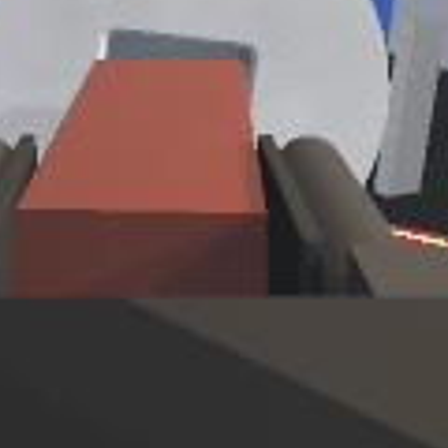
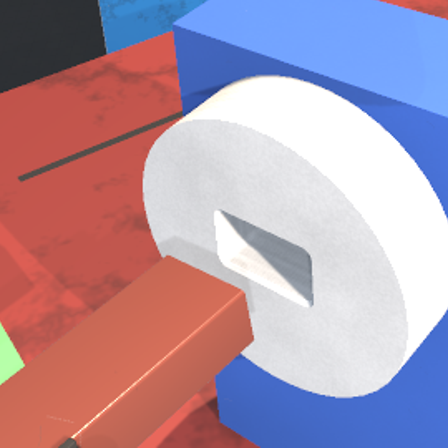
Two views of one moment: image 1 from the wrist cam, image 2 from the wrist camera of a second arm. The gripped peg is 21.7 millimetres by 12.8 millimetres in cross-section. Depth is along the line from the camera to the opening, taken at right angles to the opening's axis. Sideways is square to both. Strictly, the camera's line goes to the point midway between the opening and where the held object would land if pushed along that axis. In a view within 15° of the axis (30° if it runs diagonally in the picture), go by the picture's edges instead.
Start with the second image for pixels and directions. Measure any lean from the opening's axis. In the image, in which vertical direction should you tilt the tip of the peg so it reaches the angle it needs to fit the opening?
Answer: Up

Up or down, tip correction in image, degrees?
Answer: Up 3°

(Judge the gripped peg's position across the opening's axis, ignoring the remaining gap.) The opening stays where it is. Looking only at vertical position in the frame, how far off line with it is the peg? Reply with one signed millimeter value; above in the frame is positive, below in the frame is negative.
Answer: +2 mm

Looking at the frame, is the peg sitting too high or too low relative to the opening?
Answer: Too high

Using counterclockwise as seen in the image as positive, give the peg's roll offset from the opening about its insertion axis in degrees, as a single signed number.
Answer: 7

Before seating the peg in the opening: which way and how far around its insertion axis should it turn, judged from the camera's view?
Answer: clockwise 7°

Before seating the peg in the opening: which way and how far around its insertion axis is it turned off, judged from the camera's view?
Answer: counterclockwise 7°

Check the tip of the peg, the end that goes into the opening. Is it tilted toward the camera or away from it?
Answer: Toward the camera

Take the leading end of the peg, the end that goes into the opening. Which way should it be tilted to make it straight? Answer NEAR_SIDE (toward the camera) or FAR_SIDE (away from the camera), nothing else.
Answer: FAR_SIDE
